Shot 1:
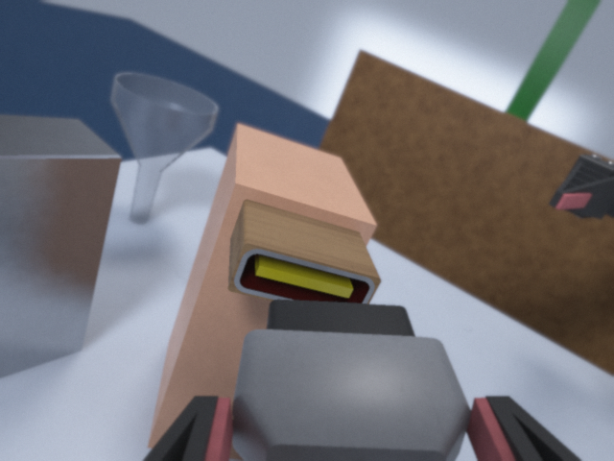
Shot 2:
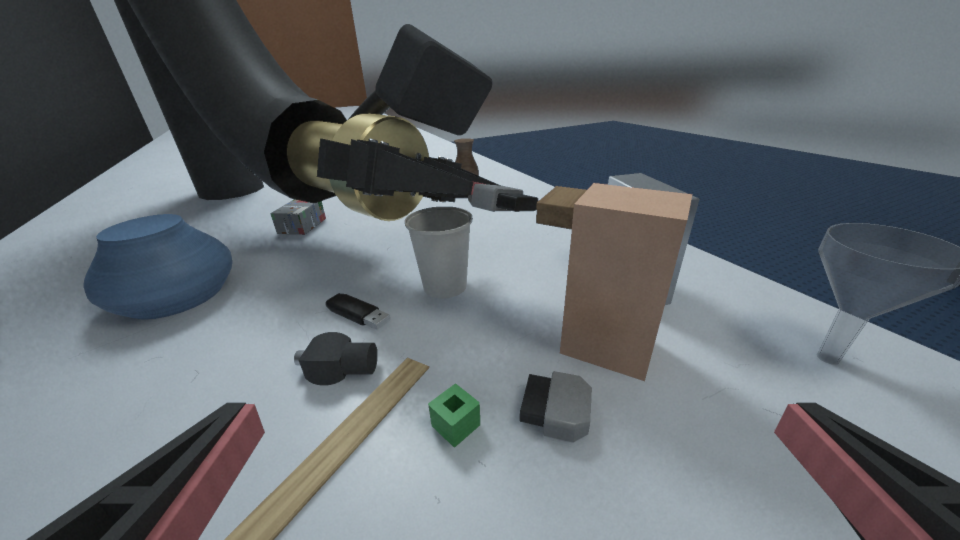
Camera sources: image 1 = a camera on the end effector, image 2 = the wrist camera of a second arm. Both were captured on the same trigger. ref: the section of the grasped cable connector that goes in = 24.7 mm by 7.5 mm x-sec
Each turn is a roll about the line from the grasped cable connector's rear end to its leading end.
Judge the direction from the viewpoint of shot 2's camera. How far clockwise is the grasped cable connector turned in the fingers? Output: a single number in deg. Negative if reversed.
-3.4
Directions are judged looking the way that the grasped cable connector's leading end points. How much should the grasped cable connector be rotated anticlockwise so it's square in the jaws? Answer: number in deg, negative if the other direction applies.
3.4
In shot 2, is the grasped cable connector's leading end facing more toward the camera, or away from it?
Toward
